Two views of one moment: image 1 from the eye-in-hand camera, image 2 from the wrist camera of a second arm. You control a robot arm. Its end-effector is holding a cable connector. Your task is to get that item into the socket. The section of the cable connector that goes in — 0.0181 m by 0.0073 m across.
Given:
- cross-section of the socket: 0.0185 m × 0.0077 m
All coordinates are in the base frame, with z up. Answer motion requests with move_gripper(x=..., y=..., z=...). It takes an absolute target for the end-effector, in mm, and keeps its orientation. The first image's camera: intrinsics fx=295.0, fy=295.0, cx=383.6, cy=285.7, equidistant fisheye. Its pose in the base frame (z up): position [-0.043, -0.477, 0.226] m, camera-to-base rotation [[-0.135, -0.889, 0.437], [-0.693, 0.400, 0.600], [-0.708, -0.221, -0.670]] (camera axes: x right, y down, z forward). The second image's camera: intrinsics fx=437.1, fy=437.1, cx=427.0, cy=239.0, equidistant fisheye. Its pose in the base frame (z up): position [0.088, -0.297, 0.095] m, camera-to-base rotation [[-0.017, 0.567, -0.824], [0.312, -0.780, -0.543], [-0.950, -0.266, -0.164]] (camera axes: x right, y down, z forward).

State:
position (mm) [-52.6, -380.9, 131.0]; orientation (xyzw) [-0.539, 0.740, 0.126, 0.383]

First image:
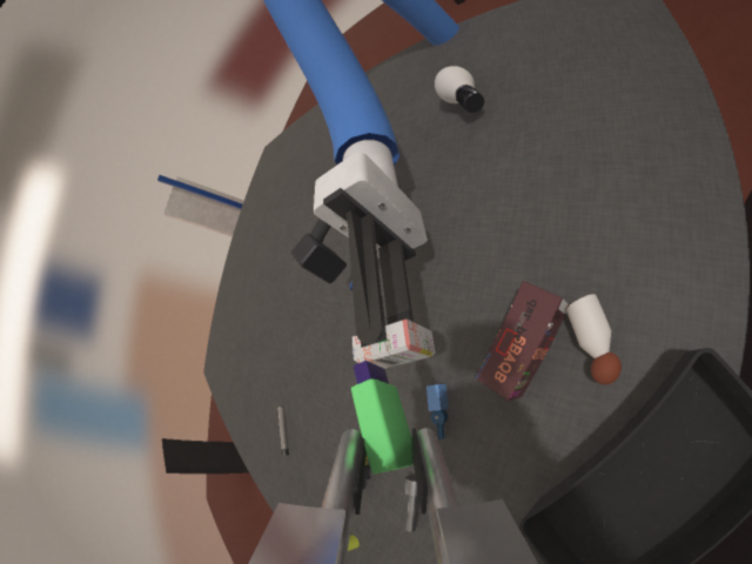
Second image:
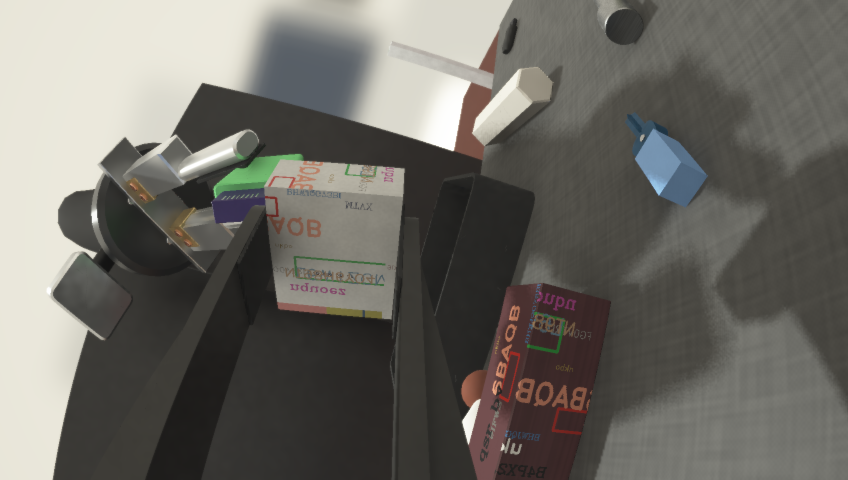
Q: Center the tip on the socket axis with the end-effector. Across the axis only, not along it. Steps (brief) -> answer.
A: Now at [-52.6, -380.9, 131.0]
Move by [-1.2, 13.8, -29.0]
x: -52.6 - 1.2 = -53.8
y: -380.9 + 13.8 = -367.1
z: 131.0 - 29.0 = 102.0
Answer: move_gripper(x=-53.8, y=-367.1, z=102.0)
